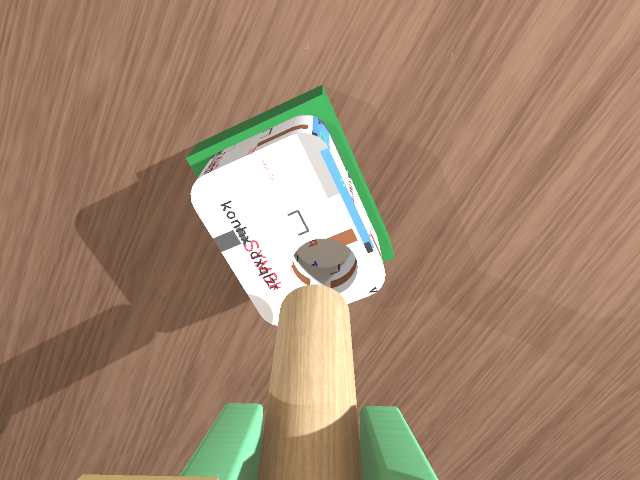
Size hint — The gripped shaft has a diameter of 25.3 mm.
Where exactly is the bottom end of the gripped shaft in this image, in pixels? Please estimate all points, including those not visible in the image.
(314, 311)
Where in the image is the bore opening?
(324, 268)
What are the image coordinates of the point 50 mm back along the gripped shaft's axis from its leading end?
(311, 415)
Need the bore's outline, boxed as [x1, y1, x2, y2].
[290, 238, 357, 296]
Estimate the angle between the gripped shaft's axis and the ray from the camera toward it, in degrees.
35.1 deg
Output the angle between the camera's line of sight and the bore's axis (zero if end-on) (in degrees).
30.2 deg
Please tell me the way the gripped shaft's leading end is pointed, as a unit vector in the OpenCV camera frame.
[0.01, -0.45, 0.89]
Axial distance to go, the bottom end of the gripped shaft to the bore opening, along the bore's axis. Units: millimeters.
19.9 mm
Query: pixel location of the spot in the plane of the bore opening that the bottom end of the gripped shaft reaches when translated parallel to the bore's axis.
(315, 282)
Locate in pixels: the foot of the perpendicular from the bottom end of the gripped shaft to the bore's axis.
(324, 296)
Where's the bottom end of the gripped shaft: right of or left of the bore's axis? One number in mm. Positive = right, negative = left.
-3.4
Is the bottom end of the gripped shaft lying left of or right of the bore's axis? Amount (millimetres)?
Left, 3.4 mm
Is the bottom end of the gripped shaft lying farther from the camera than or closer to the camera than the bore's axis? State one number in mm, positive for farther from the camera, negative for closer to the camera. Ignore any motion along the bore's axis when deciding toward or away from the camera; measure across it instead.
6.5
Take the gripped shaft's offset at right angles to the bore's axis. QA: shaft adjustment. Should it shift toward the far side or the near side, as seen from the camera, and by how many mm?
Near side, 6.5 mm
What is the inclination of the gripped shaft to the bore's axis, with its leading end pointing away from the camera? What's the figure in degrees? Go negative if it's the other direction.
0.0
